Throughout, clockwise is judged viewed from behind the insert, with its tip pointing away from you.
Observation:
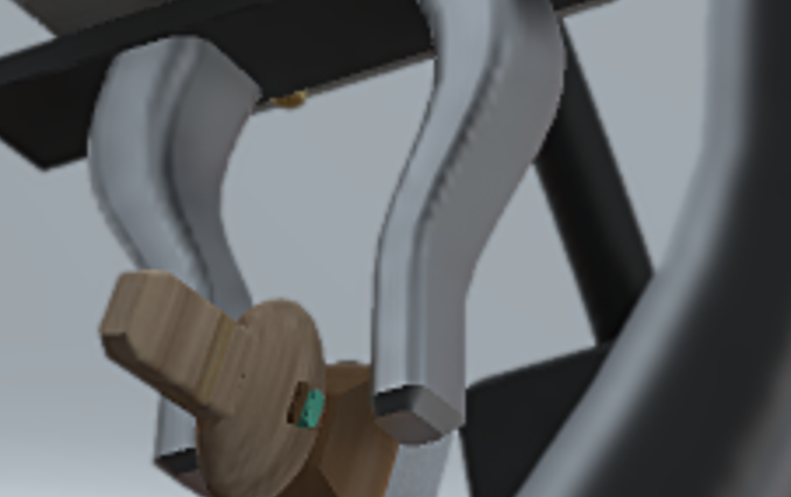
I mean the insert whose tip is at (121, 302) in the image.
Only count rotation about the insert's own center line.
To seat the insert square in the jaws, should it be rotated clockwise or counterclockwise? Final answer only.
Clockwise
